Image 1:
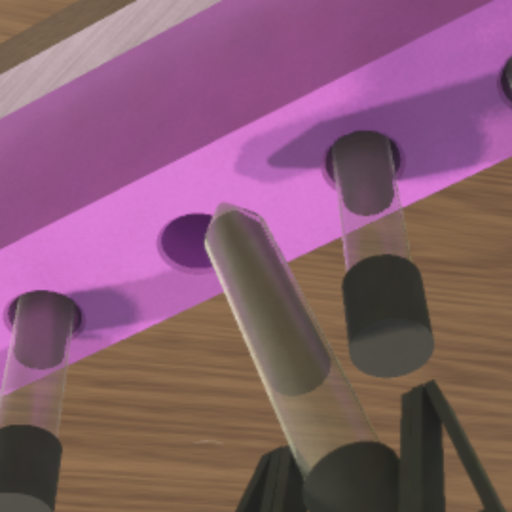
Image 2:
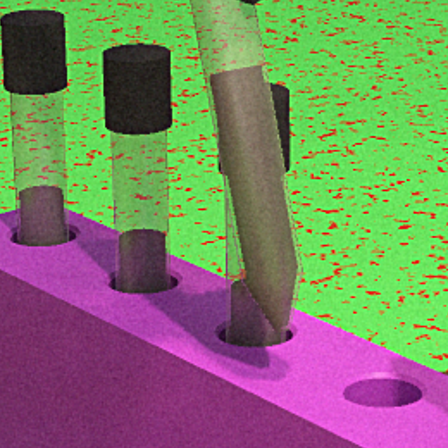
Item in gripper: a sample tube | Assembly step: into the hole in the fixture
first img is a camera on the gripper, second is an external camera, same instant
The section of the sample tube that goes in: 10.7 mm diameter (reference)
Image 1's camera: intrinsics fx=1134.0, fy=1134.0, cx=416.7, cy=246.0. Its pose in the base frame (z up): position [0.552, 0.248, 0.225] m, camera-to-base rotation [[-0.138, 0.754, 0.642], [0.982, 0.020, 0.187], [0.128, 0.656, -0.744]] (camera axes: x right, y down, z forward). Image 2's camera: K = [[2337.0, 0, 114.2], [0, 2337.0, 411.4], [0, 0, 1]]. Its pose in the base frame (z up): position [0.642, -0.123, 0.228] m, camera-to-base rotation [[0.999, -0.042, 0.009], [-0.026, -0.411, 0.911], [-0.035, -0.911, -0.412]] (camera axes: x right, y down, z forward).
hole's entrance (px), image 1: (198, 244)
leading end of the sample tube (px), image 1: (223, 208)
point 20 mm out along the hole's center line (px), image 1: (196, 320)
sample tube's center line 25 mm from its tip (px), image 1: (261, 289)
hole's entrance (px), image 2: (382, 389)
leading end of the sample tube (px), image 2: (282, 330)
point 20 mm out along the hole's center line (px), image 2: (384, 281)
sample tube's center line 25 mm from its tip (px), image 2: (256, 188)
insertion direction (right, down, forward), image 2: [0.03, 0.91, 0.41]
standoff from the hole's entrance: 10.2 mm
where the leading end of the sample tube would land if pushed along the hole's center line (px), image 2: (282, 384)
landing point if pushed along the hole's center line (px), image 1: (223, 172)
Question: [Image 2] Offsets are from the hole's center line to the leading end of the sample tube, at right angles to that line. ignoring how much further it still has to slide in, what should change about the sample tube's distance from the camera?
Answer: make it closer
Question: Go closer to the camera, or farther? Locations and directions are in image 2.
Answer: Closer.
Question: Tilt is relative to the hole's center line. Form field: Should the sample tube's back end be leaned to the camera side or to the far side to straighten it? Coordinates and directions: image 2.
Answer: The back end should be leaned 12° to the camera side.
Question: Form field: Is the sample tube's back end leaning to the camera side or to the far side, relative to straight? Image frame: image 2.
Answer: The back end leans 12° to the far side.
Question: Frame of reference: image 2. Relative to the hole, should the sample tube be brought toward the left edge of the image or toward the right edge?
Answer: It should be brought toward the right edge.
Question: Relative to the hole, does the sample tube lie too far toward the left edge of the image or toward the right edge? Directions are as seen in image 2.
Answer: It lies too far toward the left edge.
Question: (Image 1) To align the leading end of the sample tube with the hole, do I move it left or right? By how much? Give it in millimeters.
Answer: 4.3 mm left
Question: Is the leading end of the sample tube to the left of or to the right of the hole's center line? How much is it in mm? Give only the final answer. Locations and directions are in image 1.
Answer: 4.3 mm right
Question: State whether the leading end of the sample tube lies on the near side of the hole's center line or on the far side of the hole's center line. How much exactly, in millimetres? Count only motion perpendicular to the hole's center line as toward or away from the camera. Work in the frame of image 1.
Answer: 16.9 mm to the near side
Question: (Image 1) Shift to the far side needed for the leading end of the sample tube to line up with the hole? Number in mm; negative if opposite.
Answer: 16.9
